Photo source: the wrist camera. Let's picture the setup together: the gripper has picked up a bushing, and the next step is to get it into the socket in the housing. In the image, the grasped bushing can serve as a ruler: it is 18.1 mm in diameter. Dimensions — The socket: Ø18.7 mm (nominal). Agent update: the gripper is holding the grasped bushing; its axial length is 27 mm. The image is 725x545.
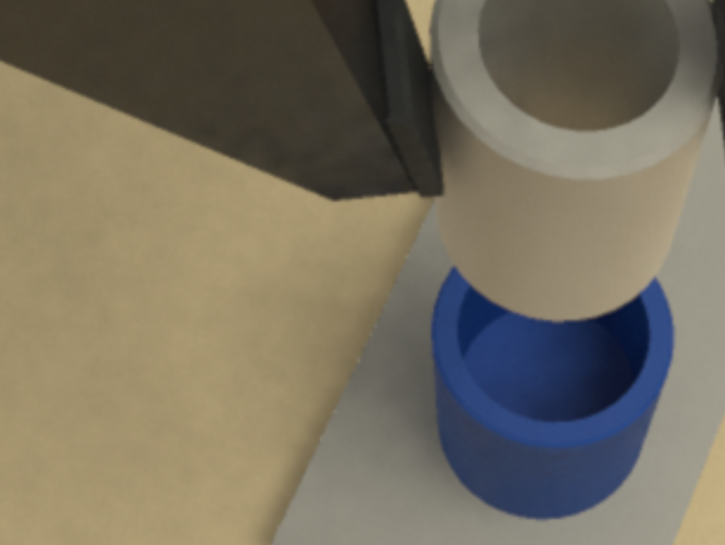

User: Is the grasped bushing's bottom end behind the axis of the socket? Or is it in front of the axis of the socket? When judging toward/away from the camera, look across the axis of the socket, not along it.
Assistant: in front
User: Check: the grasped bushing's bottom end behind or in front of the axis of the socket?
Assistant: in front
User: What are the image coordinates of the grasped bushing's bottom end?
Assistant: (557, 208)
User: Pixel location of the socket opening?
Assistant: (554, 331)
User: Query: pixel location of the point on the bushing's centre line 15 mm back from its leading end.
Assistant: (568, 123)
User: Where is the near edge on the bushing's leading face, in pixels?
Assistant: (543, 319)
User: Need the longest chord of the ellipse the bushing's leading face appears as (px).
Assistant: 241
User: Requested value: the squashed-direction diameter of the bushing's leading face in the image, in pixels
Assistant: 218
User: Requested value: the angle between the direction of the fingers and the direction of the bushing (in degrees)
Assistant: 8
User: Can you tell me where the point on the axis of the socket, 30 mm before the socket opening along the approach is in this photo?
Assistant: (570, 211)
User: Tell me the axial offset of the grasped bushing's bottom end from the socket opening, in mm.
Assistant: 39
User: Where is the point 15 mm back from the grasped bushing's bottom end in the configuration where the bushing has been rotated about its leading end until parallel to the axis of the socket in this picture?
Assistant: (567, 121)
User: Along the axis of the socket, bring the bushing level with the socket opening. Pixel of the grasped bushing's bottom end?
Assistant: (539, 365)
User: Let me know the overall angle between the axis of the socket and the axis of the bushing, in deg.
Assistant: 1
